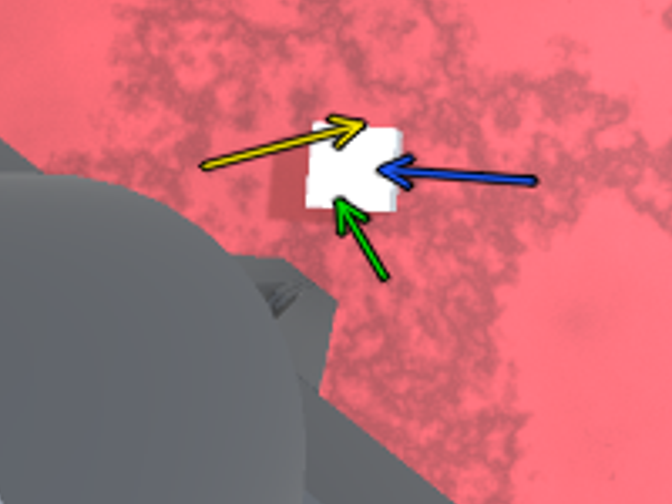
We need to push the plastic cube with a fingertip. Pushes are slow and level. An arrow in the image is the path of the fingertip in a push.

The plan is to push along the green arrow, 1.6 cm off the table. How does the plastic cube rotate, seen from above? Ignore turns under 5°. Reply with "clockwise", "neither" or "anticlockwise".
clockwise

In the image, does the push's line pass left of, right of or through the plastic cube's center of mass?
Left of it

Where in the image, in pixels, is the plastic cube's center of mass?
[356, 168]

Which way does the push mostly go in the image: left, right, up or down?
up

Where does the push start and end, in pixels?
From [384, 277] to [339, 202]
